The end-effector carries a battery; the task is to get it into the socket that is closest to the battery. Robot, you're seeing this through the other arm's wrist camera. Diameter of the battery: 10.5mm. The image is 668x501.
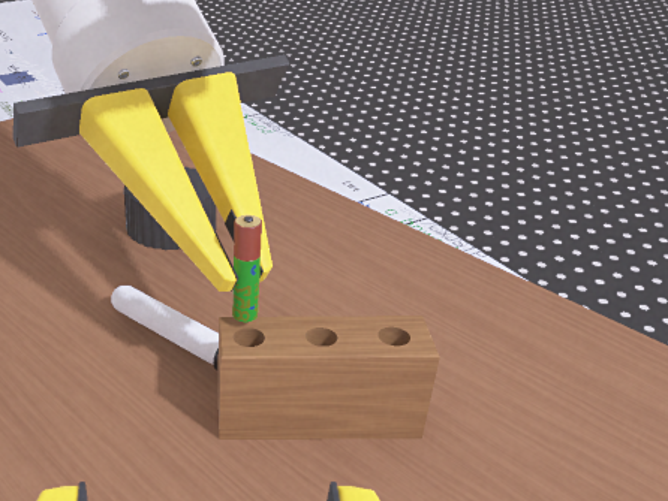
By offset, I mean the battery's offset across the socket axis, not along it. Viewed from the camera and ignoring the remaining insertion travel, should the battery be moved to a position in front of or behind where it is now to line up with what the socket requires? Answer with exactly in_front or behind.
in_front

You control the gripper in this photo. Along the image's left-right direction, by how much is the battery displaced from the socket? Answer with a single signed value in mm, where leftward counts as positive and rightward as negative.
+2.0 mm

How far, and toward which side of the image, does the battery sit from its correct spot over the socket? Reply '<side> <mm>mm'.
left 2.0mm

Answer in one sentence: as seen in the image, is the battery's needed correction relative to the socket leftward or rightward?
Its needed correction is rightward.
